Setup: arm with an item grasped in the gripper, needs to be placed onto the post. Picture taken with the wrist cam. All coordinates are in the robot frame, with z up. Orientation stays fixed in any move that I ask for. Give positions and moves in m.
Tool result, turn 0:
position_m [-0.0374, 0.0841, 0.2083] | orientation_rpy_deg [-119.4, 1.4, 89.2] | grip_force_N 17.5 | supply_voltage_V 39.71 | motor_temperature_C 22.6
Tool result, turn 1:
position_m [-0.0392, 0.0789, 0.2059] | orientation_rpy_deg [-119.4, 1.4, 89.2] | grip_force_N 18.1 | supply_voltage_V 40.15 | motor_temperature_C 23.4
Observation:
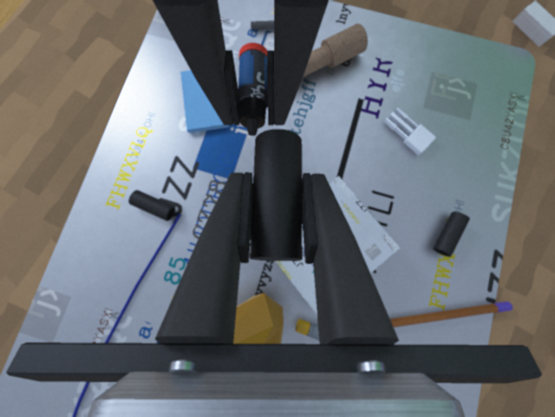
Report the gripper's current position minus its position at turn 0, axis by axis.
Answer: [-0.0018, -0.0052, -0.0024]
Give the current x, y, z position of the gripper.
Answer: [-0.0392, 0.0789, 0.2059]
